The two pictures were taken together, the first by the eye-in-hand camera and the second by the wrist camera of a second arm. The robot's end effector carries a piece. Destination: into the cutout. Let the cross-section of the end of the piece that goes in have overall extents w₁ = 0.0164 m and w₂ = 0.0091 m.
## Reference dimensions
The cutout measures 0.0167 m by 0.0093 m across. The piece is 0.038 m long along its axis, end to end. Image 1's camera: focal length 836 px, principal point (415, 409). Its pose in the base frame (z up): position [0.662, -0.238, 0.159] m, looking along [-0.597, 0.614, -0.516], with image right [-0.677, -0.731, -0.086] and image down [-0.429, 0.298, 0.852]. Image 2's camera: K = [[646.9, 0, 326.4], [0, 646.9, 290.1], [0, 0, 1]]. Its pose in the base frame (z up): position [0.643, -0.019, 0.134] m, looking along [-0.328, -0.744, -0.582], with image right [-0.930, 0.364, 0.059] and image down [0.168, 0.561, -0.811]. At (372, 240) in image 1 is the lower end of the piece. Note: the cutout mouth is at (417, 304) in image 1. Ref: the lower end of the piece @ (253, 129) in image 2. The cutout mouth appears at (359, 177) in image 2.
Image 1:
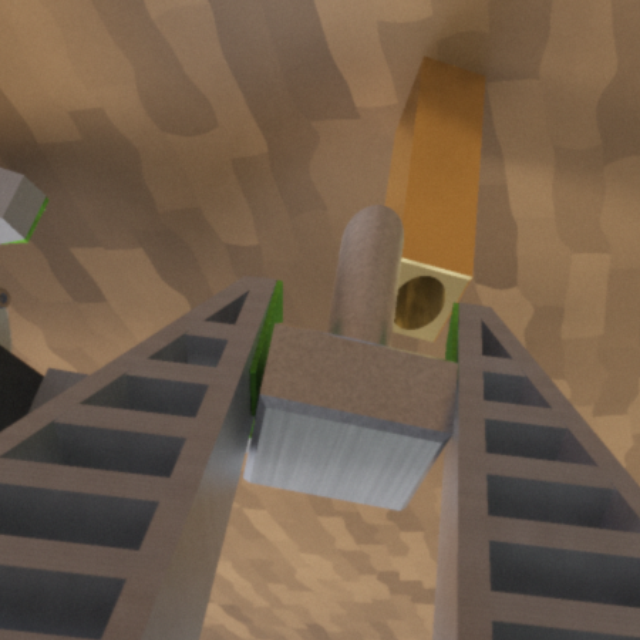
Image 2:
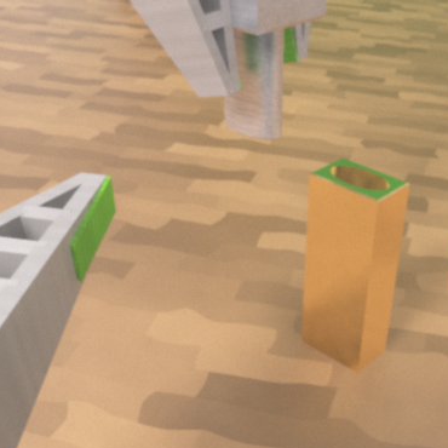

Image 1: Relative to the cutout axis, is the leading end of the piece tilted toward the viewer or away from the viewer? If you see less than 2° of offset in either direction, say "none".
none
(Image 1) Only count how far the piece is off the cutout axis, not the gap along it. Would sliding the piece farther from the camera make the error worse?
No
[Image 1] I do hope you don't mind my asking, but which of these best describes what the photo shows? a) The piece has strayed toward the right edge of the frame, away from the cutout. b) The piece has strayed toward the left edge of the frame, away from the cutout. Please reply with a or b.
b
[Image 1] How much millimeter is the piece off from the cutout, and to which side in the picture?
8.6 mm to the left
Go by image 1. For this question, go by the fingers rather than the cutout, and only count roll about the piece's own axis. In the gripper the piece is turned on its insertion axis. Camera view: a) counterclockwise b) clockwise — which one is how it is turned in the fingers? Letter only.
b
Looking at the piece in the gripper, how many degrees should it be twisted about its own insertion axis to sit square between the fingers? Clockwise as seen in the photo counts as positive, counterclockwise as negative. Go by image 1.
-10°
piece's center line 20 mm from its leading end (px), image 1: (356, 349)
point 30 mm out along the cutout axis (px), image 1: (402, 448)
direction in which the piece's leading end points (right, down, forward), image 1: [0.08, -0.85, 0.52]
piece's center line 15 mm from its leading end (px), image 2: (252, 67)
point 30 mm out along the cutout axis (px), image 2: (371, 53)
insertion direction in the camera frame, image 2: [-0.06, 0.81, 0.58]
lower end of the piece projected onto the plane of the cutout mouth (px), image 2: (253, 165)
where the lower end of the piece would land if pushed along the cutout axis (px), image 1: (379, 196)
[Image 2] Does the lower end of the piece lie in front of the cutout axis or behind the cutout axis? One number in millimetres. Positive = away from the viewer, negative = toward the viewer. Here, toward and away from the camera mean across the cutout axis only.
4.1
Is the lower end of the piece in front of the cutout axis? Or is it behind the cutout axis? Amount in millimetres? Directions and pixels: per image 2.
4.1 mm behind
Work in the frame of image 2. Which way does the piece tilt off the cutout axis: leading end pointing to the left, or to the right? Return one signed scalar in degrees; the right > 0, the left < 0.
0
